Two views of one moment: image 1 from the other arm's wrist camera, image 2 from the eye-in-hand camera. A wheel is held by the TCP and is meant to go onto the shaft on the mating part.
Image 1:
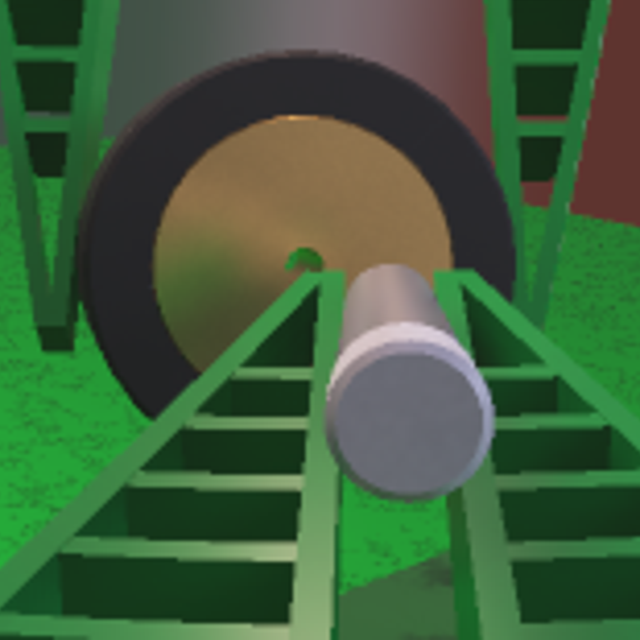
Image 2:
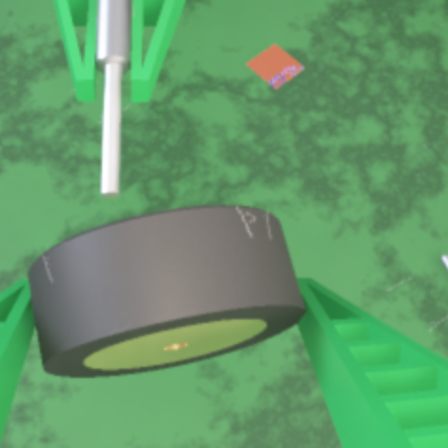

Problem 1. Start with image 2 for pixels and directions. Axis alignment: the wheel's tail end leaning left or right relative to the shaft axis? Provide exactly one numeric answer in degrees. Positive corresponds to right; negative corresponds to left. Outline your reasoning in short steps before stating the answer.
Leading end at (155, 253)
10 mm back along its center line: (165, 301)
If it were straight, that would be at (155, 302)
The difference has a component of 10.3 px right
At about 5.17 px/mm, that's 10.3 / 5.17 = 2.0 mm
Its tail end leans asin(2.0 / 10) = 12° that way, so its leading end points left
So: 12

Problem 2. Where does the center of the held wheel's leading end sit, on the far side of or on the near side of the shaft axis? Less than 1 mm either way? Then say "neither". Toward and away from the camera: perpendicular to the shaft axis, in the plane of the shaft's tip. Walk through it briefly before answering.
Leading end at (155, 253), shaft at (110, 194)
Gap along the axis ≈ 13.2 mm
Pushed straight on, it lands at (154, 192)
Its miss has a component of 2.6 px to the near side
Scale that way ≈ 1.73 px/mm
Offset = 2.6 / 1.73 = 1.5 mm
So: Near side

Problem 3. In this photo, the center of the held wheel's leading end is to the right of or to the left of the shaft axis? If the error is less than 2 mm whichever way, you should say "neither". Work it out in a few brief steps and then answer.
Leading end at (155, 253), shaft at (110, 194)
Gap along the axis ≈ 13.2 mm
Pushed straight on, it lands at (154, 192)
Its miss has a component of 44.8 px right
Scale that way ≈ 4.87 px/mm
Offset = 44.8 / 4.87 = 9.2 mm
So: Right
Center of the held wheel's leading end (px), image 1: (305, 266)
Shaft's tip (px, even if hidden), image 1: (386, 285)
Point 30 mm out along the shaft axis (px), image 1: (383, 268)
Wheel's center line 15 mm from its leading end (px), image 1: (284, 259)
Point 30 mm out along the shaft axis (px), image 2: (107, 337)
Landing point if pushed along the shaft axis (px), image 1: (300, 273)

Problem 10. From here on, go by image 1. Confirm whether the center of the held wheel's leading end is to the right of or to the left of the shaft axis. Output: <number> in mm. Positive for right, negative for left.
-9.2

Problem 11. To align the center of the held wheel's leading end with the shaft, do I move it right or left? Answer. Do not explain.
Right
